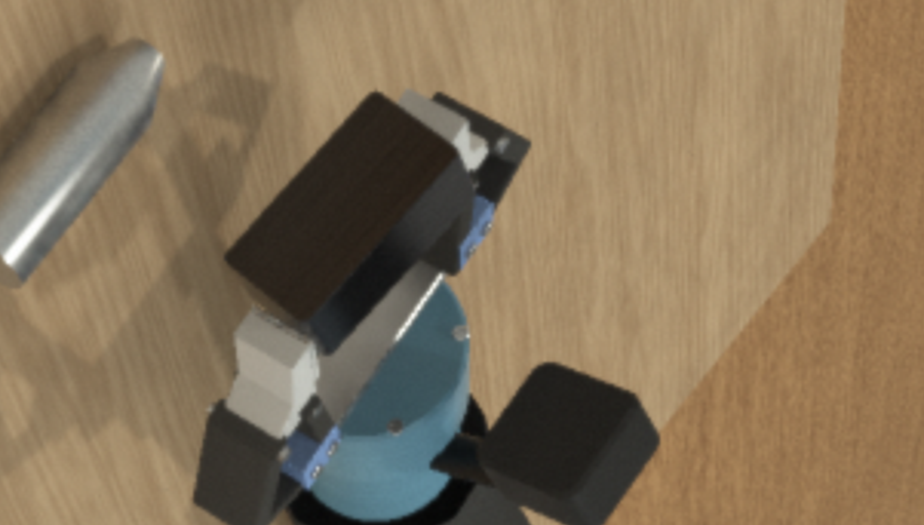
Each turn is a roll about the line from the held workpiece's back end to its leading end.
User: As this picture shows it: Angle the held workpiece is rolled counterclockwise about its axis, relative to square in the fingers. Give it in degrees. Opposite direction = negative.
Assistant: -10

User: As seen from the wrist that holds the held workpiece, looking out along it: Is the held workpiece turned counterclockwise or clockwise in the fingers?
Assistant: Counterclockwise
